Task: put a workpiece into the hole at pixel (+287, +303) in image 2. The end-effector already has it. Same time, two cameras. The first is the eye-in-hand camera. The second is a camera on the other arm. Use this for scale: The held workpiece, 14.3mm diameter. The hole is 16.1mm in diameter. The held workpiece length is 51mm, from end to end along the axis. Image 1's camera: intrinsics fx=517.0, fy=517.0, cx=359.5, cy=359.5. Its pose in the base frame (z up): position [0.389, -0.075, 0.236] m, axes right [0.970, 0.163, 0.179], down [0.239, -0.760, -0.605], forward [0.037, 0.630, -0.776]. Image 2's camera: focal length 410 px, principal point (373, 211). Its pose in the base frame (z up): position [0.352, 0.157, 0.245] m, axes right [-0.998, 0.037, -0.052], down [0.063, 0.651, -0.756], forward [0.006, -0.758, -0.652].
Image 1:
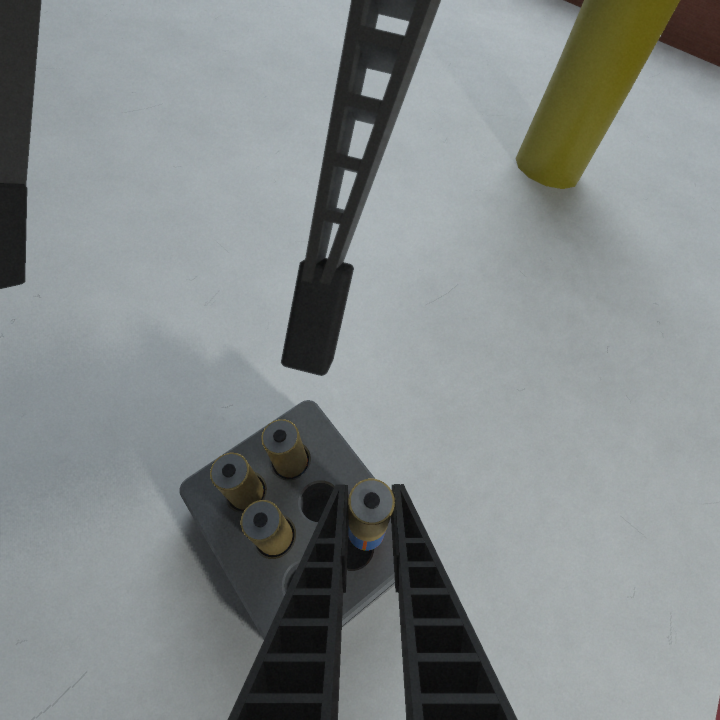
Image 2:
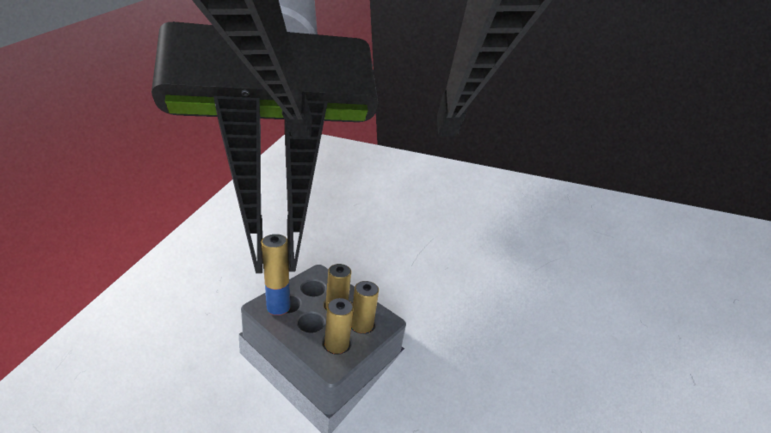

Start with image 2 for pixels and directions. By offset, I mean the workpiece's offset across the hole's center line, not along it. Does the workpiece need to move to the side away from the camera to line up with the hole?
Yes
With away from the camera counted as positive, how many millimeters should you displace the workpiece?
5.6 mm
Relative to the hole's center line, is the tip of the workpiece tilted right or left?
right
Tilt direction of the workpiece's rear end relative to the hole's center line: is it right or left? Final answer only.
left
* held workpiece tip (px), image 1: (366, 531)
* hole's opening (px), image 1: (351, 546)
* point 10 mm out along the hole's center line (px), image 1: (350, 542)
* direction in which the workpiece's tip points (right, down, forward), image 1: [-0.02, 0.48, 0.88]
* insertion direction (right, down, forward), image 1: [0.02, 0.49, 0.87]
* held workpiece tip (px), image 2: (278, 307)
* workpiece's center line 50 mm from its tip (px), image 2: (274, 240)
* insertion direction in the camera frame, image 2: [-0.11, 0.86, 0.50]
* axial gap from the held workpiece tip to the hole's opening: 1.9 mm
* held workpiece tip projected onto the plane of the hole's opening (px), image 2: (278, 309)
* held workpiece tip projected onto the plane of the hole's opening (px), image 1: (366, 532)
